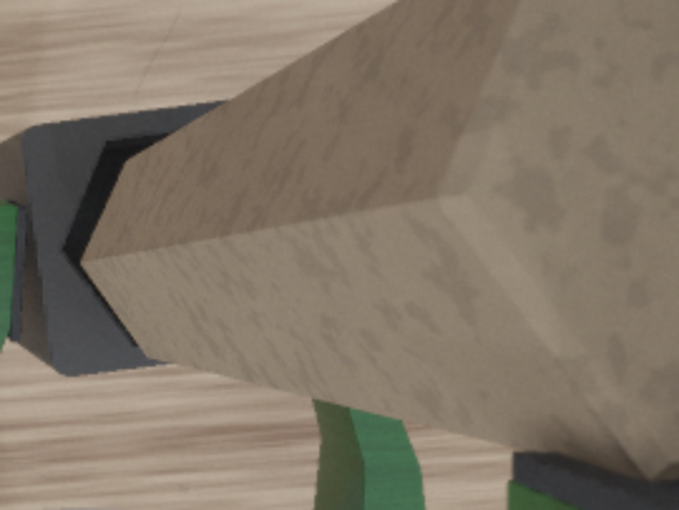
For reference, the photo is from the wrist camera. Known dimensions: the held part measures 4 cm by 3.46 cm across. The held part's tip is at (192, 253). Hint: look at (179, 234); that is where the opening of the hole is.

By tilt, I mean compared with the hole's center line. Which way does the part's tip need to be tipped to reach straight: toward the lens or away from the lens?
Toward the lens, by 2.7°.
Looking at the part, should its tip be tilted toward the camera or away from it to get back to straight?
toward
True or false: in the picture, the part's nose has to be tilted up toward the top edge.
True
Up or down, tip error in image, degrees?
Down 3.3°
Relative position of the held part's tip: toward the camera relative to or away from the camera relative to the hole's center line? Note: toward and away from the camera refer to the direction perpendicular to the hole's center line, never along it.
toward
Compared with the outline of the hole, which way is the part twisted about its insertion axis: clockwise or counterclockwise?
It's twisted clockwise.
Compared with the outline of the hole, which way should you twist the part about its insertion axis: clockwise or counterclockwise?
Twist it counterclockwise.
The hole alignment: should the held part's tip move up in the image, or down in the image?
up
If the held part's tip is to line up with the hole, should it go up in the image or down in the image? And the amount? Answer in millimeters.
up, 3.4 mm
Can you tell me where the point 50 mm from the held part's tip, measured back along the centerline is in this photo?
(281, 241)
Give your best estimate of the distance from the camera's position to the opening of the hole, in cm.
23.7 cm
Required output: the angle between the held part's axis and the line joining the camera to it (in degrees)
13.6 degrees
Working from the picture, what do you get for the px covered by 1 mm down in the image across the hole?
5.3
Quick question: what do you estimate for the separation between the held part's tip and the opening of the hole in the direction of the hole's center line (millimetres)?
13.2 mm
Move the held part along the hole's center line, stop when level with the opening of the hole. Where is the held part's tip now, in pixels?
(172, 251)
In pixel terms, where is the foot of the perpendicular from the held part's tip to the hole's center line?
(199, 234)
